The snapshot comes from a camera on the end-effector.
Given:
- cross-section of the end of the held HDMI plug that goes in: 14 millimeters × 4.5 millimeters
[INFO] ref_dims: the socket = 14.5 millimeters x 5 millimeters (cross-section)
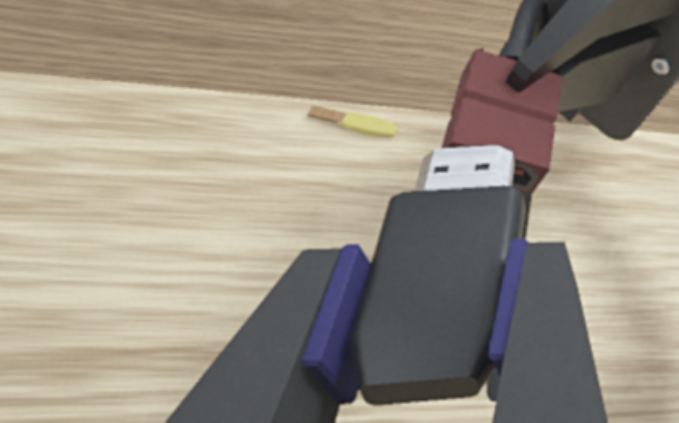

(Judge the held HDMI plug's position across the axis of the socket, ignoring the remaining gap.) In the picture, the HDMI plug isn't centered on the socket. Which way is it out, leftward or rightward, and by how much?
Leftward, 4 mm

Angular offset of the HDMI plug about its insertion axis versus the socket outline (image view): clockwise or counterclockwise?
counterclockwise

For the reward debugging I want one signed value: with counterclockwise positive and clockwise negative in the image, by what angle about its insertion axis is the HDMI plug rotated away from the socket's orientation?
28°

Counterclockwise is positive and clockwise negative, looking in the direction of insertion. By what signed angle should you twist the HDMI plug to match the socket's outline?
-28°

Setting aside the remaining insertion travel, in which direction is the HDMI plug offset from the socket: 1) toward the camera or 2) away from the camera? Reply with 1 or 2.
1

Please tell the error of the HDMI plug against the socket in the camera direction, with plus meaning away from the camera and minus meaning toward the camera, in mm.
-15 mm

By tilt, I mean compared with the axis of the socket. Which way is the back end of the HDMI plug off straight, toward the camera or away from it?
Toward the camera, by 4°.

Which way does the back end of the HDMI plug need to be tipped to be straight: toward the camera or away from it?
The back end needs to be tipped away from the camera.
